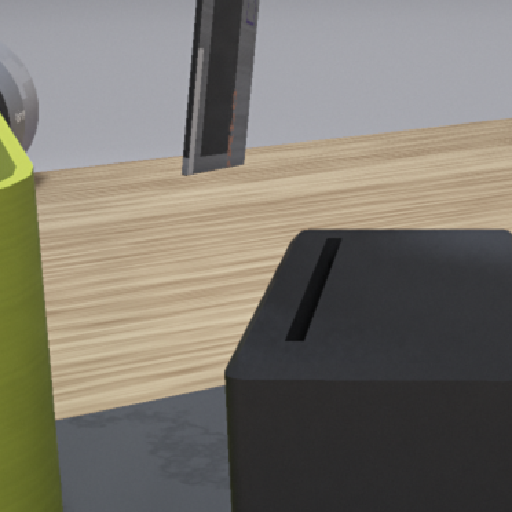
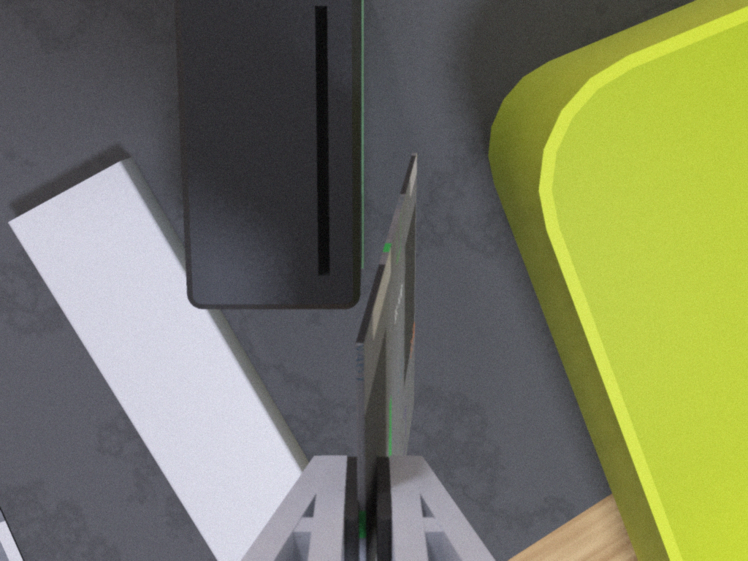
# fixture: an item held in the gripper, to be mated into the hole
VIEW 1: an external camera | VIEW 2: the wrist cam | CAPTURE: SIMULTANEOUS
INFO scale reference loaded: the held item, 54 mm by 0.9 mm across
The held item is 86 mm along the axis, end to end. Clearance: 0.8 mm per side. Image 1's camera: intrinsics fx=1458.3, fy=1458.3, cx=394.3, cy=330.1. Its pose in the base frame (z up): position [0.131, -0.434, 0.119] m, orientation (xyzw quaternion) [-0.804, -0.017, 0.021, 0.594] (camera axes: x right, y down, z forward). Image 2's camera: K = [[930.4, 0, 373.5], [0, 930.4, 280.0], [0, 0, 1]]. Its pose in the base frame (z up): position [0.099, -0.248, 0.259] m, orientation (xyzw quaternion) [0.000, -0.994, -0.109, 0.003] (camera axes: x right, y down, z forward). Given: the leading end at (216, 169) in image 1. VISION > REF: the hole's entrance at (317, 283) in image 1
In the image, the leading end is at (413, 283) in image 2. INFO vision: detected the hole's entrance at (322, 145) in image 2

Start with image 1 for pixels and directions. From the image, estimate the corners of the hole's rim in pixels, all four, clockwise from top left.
(327, 238), (342, 238), (304, 341), (284, 341)
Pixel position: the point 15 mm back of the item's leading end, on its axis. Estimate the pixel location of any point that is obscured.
(224, 74)
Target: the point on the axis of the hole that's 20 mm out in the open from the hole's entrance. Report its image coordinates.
(313, 144)
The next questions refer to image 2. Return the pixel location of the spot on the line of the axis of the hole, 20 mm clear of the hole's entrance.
(317, 153)
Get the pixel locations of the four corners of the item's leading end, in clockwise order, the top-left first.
(412, 159), (416, 159), (414, 395), (409, 395)
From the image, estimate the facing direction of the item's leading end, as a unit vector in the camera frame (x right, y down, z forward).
[0.11, -0.36, 0.93]
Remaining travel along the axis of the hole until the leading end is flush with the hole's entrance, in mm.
11 mm
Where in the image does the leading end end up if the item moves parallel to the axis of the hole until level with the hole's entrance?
(410, 271)
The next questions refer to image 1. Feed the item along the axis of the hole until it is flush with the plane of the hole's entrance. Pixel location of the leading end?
(219, 239)
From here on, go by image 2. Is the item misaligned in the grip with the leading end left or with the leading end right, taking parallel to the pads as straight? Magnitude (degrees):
7° right
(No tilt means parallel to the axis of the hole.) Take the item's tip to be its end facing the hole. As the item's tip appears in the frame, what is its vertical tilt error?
Tip tilted up
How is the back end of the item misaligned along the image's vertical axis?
Tilted down
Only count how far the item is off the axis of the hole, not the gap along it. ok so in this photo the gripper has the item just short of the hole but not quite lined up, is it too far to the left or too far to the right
too far to the right
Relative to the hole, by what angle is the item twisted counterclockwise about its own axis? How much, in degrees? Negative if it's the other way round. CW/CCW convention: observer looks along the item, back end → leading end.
0
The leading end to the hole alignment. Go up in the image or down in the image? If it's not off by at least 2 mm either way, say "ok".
Up
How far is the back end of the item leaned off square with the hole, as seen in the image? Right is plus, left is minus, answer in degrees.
-7°
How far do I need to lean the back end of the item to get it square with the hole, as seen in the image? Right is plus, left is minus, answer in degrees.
7°
